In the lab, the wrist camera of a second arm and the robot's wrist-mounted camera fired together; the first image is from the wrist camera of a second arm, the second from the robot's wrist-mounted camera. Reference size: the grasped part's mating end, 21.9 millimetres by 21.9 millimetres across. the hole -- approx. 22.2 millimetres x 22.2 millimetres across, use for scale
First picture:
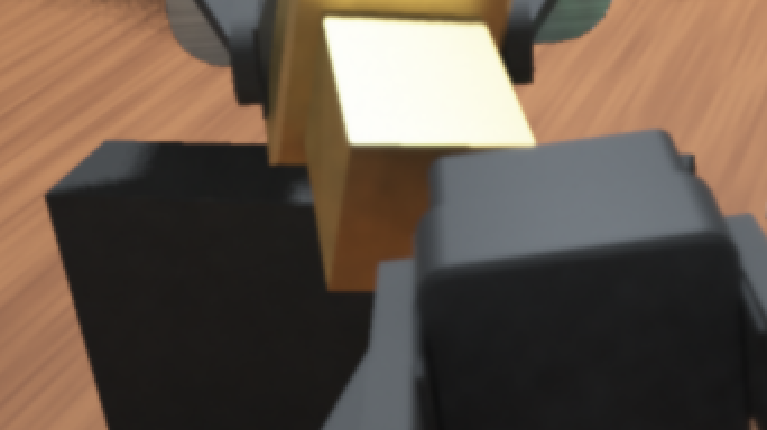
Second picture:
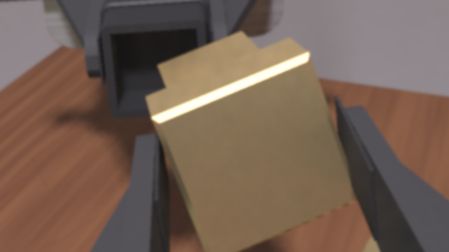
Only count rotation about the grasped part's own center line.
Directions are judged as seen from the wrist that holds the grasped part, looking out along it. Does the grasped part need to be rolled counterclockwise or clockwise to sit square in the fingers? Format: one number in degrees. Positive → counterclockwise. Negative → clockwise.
-12
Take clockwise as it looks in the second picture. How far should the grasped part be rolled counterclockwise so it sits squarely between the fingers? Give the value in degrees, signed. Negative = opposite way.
-12
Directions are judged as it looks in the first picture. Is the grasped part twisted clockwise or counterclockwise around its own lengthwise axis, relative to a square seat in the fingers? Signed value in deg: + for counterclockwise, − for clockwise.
-12
